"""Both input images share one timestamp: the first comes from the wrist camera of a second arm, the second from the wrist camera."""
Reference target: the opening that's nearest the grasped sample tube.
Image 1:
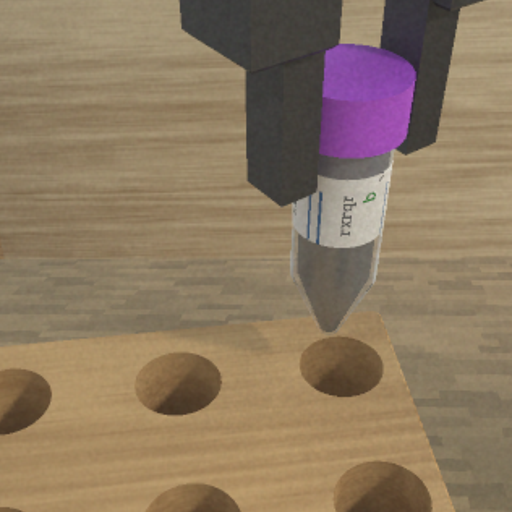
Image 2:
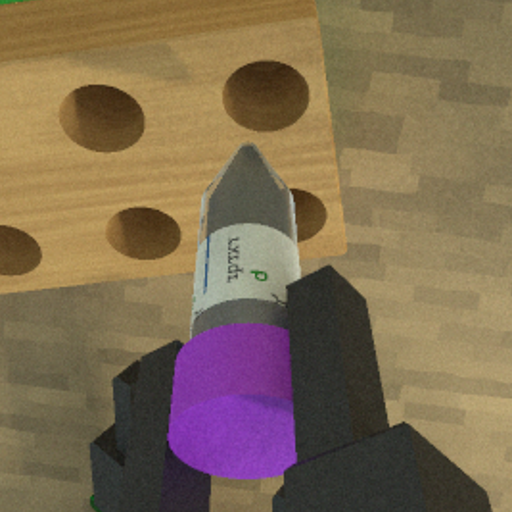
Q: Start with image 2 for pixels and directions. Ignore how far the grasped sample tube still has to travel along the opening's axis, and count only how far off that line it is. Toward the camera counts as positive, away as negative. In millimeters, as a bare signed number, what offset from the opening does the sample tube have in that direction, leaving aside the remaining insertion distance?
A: -3.6
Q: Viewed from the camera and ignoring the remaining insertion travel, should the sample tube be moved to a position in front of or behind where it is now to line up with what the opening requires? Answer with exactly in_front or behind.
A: in_front
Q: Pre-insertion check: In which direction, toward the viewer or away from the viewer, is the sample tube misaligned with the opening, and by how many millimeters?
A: Away from the viewer, 3.6 mm
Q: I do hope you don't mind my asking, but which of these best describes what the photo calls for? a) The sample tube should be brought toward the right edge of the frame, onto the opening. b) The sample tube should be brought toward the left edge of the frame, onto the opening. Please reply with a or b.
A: a
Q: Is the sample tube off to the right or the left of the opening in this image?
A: The left
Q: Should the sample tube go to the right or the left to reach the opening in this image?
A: The right
